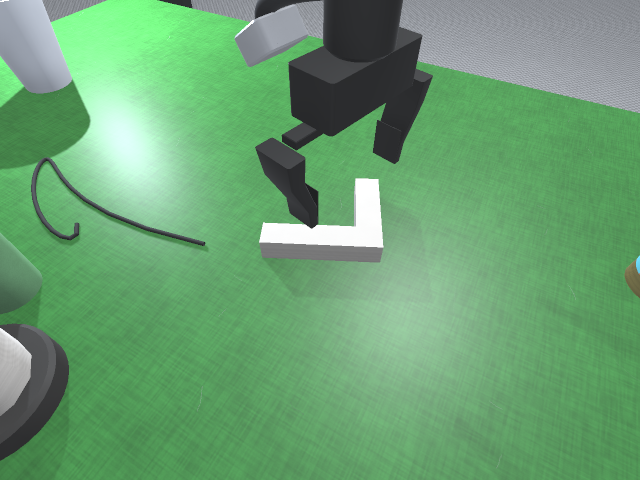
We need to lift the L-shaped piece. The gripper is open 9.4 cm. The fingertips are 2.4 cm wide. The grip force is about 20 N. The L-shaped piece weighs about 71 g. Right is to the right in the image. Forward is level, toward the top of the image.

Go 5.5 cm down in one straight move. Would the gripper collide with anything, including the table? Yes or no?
Yes
